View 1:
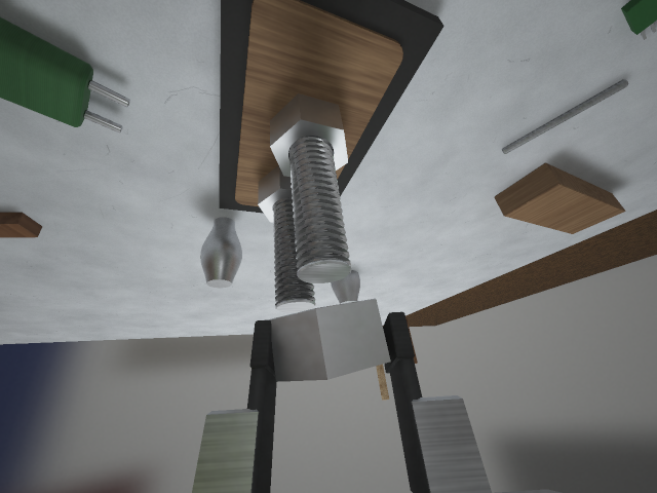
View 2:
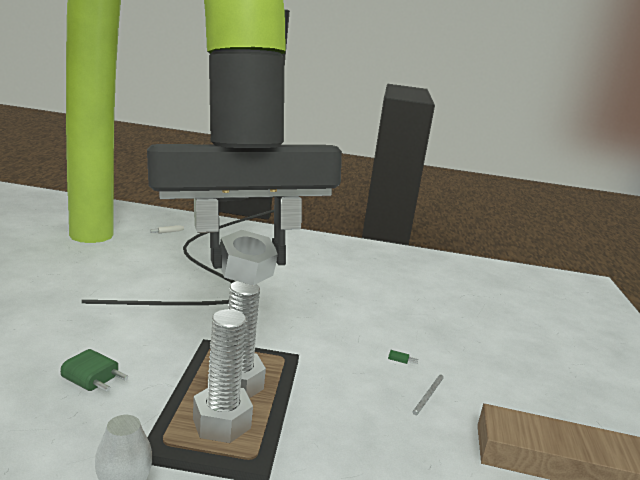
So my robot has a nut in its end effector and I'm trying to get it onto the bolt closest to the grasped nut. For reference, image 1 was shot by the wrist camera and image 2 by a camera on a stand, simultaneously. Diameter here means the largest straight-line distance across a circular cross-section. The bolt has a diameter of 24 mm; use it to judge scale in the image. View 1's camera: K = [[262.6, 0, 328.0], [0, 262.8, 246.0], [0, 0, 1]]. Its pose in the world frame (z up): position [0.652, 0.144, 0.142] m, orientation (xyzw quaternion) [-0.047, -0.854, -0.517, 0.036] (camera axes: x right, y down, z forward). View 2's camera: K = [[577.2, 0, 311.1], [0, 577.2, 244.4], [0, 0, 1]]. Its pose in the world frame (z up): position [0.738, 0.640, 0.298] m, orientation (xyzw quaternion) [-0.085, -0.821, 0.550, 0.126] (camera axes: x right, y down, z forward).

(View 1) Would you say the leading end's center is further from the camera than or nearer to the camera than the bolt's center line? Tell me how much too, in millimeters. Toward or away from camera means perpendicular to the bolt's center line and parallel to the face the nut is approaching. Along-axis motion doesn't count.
nearer, 1.4 mm

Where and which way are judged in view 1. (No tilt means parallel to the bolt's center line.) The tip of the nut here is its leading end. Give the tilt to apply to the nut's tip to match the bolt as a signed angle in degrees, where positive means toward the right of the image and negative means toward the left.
+4°

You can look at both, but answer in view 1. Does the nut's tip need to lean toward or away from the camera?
It needs to lean away from the camera.

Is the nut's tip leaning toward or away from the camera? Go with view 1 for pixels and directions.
It's leaning toward the camera.

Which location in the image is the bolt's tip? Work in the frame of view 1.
[324, 274]

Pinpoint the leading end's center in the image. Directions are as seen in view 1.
[326, 309]

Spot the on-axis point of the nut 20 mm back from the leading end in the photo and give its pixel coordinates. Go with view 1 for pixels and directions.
[335, 364]

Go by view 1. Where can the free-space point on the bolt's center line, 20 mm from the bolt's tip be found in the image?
[329, 322]

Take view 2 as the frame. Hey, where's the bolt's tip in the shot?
[245, 286]

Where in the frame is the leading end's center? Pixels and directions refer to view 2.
[245, 267]

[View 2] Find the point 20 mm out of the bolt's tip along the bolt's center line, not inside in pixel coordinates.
[247, 263]

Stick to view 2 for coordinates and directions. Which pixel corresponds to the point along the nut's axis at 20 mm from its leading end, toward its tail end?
[249, 246]

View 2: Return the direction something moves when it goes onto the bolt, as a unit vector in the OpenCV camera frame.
[-0.11, 0.92, 0.36]

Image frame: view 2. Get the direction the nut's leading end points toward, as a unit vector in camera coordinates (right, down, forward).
[-0.23, 0.83, 0.51]

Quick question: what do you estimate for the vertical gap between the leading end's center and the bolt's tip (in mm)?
15.2 mm

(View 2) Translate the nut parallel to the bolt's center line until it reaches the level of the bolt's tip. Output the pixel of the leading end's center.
[243, 286]

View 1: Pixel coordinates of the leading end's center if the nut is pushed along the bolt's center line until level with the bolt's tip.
[322, 273]
